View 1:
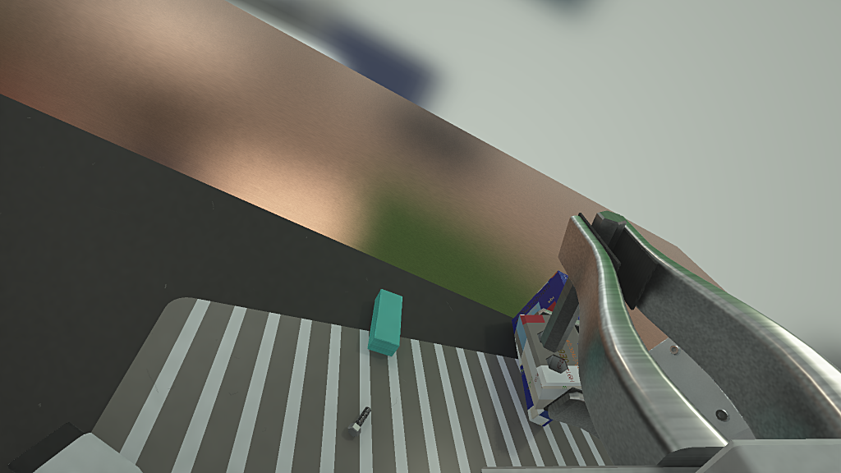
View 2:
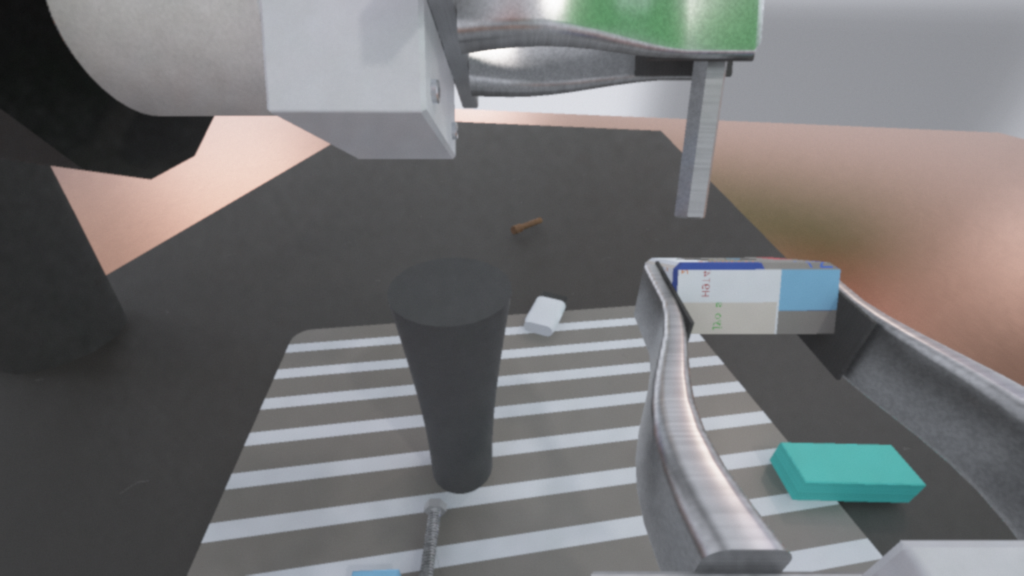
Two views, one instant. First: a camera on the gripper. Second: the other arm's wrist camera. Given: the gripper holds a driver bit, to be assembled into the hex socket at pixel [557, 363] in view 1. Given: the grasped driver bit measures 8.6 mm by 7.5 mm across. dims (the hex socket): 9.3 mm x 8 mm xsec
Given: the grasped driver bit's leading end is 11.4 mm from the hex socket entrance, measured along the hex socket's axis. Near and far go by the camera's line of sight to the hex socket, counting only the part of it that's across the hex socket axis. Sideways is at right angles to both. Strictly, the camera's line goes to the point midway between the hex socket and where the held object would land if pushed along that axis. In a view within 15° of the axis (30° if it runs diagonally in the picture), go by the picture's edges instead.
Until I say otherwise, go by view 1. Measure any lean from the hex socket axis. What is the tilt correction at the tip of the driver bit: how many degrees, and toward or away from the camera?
5° away from the camera

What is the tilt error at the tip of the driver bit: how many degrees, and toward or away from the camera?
5° toward the camera
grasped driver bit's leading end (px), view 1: (550, 344)
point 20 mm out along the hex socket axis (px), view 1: (569, 332)
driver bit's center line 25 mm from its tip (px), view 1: (572, 298)
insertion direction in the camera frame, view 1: [-0.01, 0.82, 0.57]
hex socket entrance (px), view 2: (692, 259)
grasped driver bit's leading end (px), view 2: (689, 218)
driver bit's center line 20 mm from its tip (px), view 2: (699, 143)
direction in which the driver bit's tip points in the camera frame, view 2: [-0.04, 0.97, 0.23]
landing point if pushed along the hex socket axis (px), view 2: (687, 258)
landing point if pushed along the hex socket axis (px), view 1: (544, 362)
